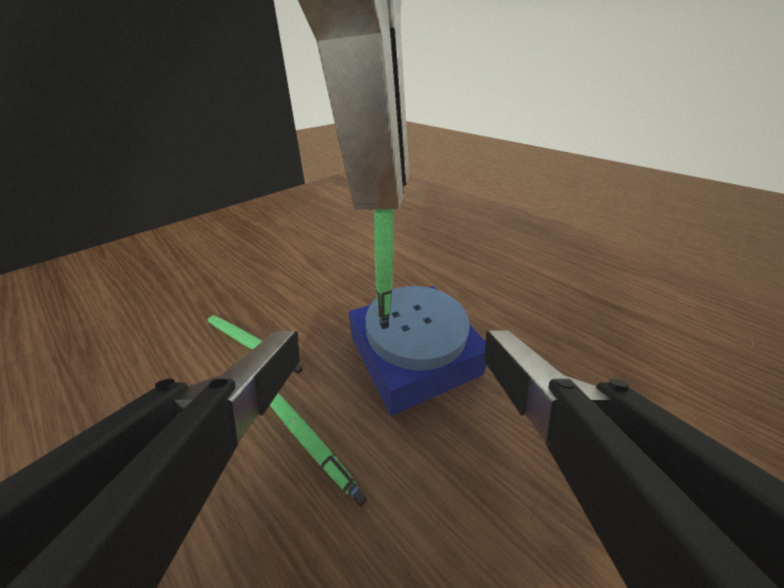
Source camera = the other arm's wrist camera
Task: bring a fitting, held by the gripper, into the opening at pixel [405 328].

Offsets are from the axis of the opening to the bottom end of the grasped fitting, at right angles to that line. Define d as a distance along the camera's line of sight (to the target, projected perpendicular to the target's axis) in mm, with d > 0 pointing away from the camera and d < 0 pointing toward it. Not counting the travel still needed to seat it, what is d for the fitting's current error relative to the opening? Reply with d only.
-6.8
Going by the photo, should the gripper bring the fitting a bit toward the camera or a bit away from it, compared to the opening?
A bit away from the camera, 6.8 mm.
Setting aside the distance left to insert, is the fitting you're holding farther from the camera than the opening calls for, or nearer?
Nearer
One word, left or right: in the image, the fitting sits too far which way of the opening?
left
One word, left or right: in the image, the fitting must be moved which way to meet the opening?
right
